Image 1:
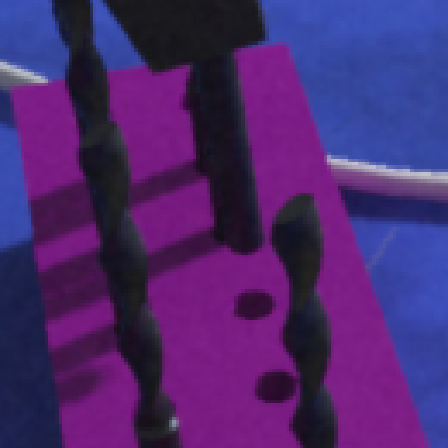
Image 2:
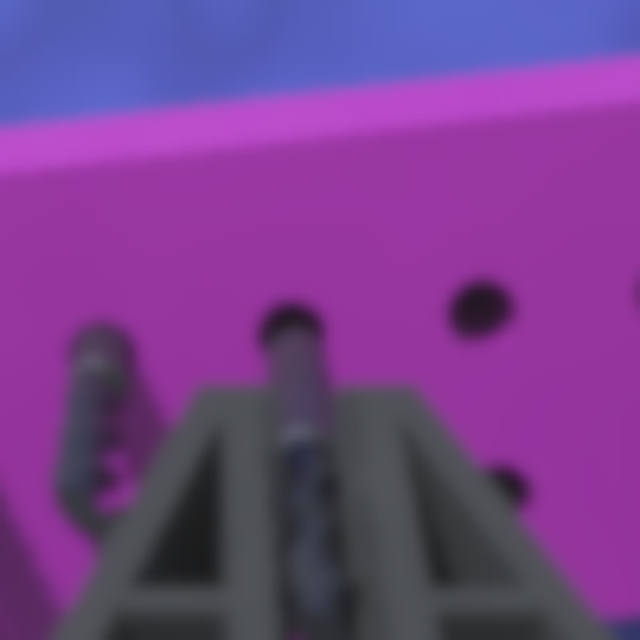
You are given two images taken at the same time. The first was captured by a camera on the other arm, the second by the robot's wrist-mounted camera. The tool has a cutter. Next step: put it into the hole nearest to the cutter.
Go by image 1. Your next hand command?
It's lined up and straight, so push it straight in.
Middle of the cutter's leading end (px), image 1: (246, 244)
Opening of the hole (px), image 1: (253, 305)
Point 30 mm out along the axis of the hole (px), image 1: (219, 34)
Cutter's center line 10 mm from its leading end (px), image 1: (231, 157)
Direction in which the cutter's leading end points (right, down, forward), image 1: [0.07, 0.66, 0.75]
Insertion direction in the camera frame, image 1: [0.03, 0.66, 0.75]
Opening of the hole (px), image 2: (291, 335)
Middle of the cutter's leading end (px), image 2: (297, 359)
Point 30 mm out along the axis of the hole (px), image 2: (310, 447)
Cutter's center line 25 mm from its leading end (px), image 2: (309, 474)
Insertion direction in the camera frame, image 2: [0.00, -0.23, 0.97]
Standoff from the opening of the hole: 7.6 mm
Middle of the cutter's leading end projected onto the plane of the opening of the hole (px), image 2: (292, 333)
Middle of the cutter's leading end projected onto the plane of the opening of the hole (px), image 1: (253, 305)
